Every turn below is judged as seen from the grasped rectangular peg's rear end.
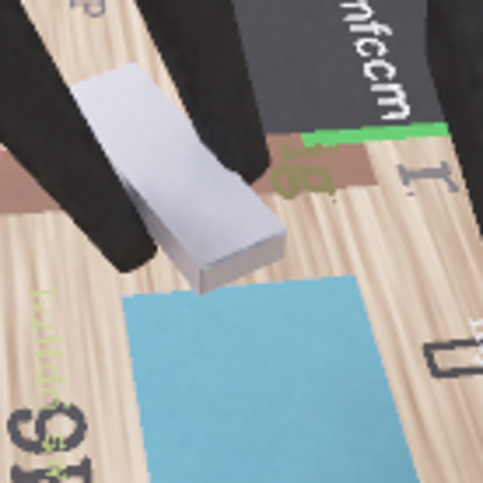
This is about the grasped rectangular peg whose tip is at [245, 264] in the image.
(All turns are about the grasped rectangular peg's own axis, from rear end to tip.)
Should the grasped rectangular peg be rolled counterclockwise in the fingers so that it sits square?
No
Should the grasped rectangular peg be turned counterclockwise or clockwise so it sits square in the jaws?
Clockwise
